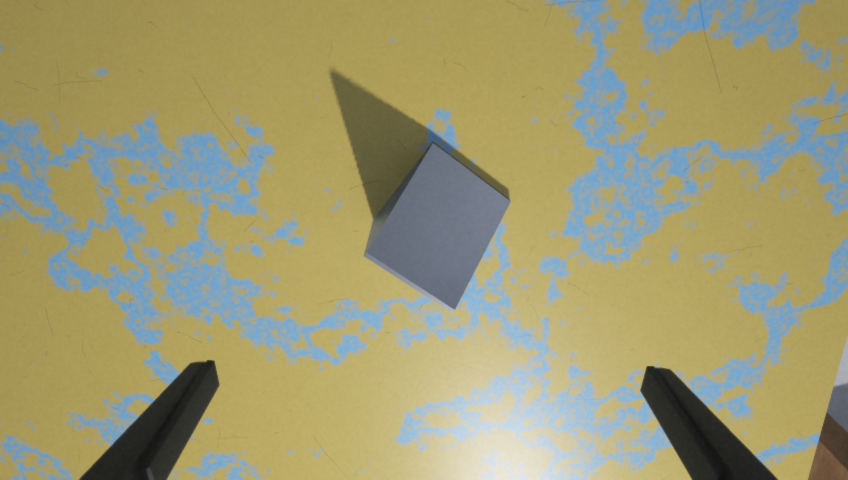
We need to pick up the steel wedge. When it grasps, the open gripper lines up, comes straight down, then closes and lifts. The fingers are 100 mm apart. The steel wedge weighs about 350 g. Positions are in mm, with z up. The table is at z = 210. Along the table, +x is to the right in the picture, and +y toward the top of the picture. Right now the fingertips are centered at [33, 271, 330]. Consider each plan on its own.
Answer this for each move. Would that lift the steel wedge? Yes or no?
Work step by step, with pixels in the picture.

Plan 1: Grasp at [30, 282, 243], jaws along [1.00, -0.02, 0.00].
Open fingertips: [293, 201] and [548, 205]
Their height above the table: 33 mm
Way in: clear.
Between the pads: nothing. They close 10 mm short of it.
Answer: No

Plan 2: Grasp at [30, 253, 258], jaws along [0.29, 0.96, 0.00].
Open fingertips: [387, 381] and [461, 165]
Their height above the table: 48 mm
Way in: clear.
Between the pads: nothing. They close 10 mm short of it.
Answer: No
